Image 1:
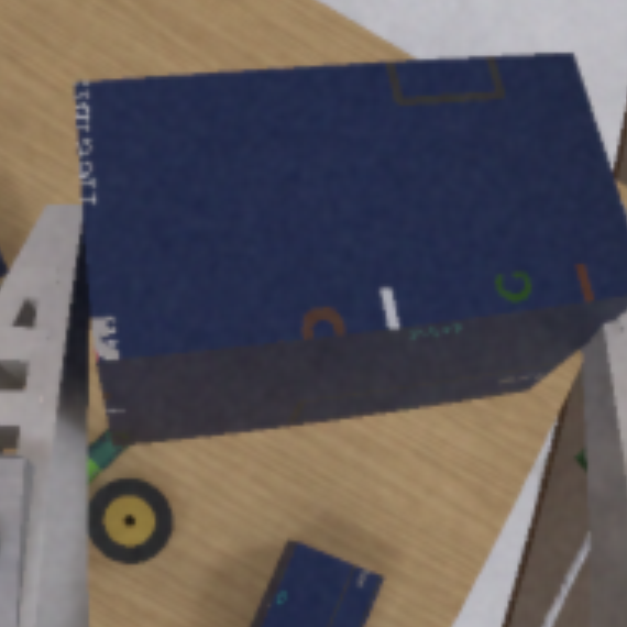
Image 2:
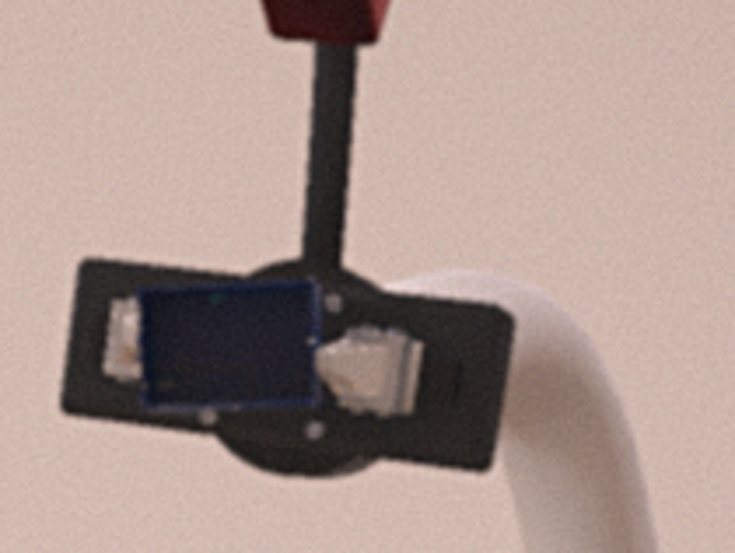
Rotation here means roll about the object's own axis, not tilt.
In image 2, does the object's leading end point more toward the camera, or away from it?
toward
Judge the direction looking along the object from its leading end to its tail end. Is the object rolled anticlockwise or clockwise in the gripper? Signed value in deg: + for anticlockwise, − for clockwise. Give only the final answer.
10
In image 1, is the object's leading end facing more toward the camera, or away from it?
away
